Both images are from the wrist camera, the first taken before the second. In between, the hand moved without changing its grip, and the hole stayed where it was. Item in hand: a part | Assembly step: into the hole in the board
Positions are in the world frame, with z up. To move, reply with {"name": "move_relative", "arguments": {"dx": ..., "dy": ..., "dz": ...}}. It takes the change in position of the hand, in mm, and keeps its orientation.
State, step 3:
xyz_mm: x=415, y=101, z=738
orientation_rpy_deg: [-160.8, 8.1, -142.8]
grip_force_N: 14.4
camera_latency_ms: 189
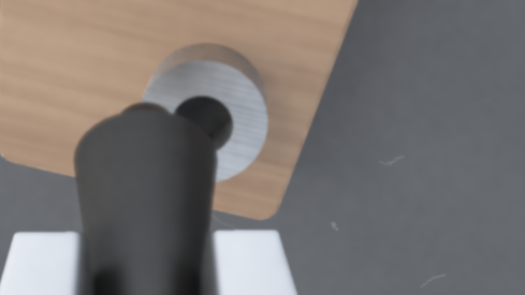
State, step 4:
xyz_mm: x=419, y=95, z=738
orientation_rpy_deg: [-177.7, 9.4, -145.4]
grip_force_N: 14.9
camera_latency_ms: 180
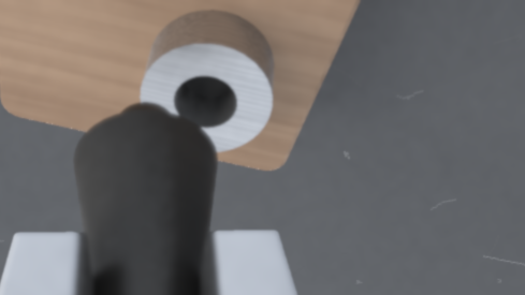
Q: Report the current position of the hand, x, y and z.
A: x=419, y=95, z=738
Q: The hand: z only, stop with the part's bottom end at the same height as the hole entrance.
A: {"name": "move_relative", "arguments": {"dx": 0, "dy": 0, "dz": -11}}
